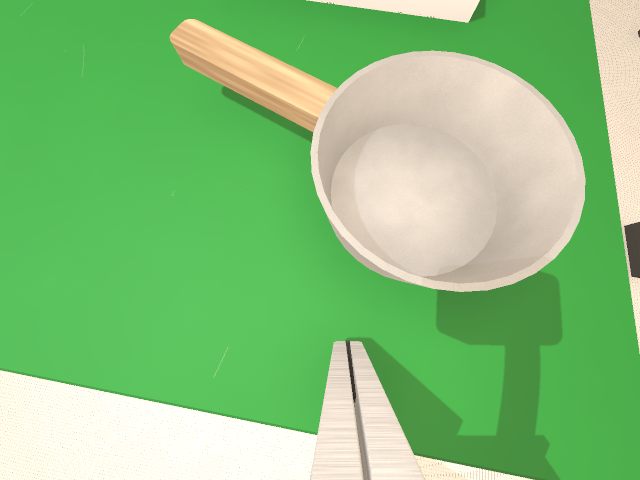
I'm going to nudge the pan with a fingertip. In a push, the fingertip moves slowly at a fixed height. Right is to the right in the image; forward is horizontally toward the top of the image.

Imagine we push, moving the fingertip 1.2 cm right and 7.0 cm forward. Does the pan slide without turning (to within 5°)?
No

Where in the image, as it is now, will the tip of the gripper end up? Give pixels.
[363, 220]

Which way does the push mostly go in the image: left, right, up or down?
up

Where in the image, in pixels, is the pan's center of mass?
[409, 177]

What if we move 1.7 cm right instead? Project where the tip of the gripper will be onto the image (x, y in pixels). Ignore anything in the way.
[379, 344]
